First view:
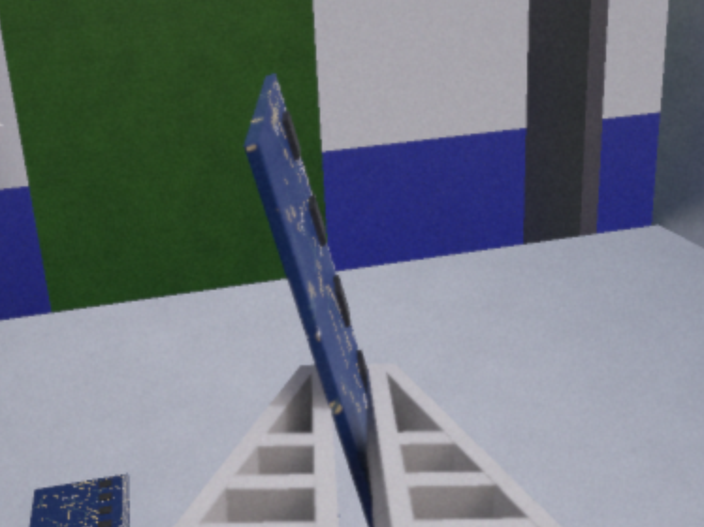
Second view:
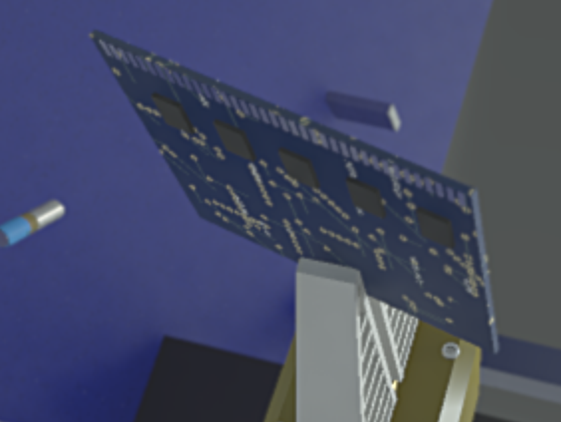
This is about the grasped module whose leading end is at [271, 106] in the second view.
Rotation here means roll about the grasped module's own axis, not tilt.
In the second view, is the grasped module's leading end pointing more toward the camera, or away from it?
Toward
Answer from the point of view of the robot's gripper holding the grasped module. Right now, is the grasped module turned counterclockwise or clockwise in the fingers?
Counterclockwise
